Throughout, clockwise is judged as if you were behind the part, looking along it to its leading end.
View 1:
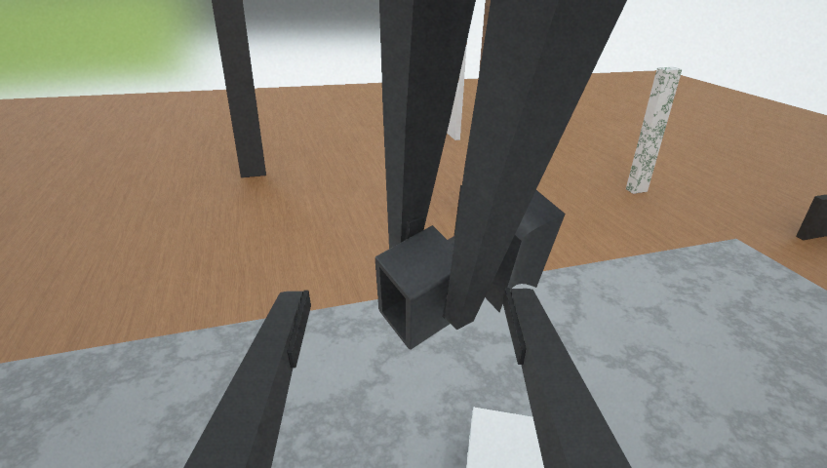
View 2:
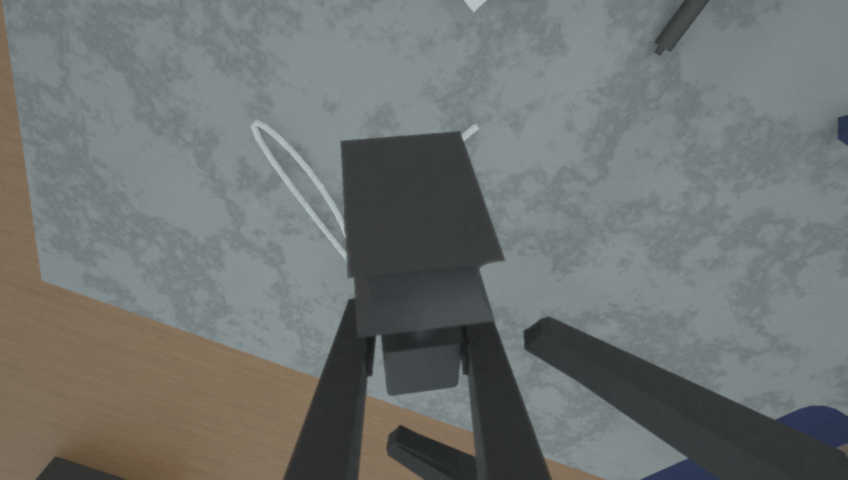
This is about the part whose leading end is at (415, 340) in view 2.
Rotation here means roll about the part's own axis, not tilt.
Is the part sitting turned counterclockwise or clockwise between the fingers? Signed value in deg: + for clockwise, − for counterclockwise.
-8
